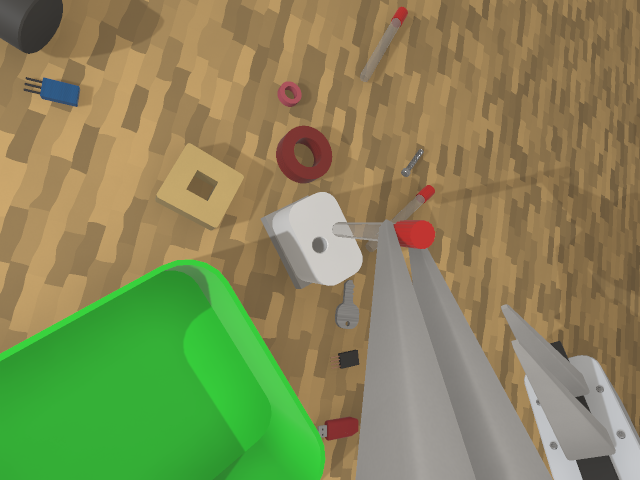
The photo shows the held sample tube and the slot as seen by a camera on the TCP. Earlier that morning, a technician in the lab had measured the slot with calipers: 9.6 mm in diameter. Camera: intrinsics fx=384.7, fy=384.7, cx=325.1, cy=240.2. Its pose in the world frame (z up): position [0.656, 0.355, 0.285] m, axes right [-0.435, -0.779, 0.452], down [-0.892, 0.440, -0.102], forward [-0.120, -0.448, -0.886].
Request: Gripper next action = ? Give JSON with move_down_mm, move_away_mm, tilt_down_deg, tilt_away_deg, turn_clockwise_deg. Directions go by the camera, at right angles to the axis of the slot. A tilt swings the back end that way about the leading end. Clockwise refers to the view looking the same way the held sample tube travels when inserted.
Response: {"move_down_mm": 7.5, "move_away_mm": -7.0, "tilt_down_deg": -5, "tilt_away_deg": 2, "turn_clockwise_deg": 0}
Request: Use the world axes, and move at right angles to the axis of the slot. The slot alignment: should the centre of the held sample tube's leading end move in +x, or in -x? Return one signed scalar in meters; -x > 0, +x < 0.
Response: 0.0049
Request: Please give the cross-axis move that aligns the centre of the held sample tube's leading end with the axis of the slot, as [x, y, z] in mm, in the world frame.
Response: [-4.9, 8.9, -1.2]
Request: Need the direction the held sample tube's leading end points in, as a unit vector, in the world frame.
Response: [0.07, -0.20, -0.98]
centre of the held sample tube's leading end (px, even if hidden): (338, 229)
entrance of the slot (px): (320, 244)
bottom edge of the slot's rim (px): (321, 252)
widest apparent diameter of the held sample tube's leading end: 13 px
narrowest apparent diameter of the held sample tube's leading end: 12 px
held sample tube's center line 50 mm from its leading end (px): (376, 231)
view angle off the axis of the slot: 20°
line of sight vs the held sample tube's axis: 20°
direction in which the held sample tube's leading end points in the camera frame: [-0.32, -0.05, 0.95]
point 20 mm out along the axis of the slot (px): (332, 243)
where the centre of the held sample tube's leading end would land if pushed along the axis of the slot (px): (328, 231)
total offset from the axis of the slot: 0.0103 m
